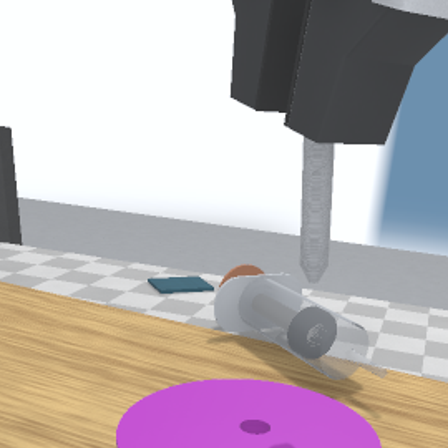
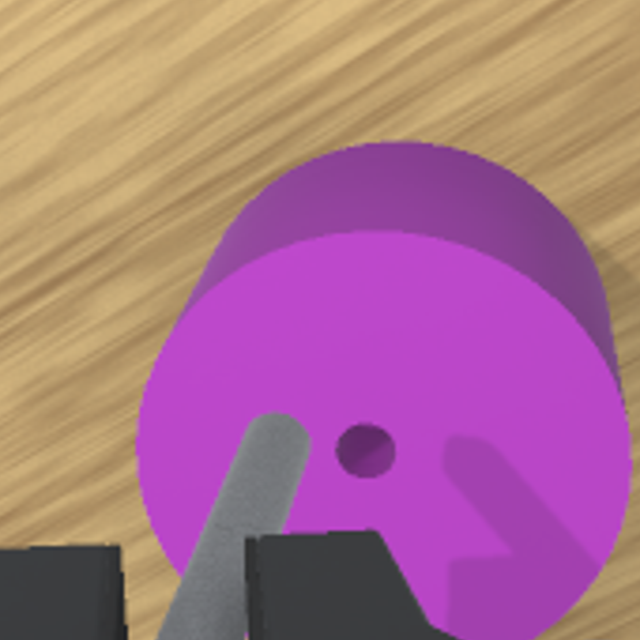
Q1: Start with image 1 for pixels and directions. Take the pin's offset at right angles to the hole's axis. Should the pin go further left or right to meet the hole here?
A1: left
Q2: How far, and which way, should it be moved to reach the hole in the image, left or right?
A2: 9 mm left
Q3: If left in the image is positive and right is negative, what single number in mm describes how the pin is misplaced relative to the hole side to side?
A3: -9 mm
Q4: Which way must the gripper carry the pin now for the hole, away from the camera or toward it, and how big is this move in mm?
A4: Toward the camera, 14 mm.
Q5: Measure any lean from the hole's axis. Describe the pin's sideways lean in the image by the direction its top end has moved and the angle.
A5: Left, 5°
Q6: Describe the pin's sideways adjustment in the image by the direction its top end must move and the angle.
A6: Right, 5°
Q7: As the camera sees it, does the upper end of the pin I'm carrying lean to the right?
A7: No
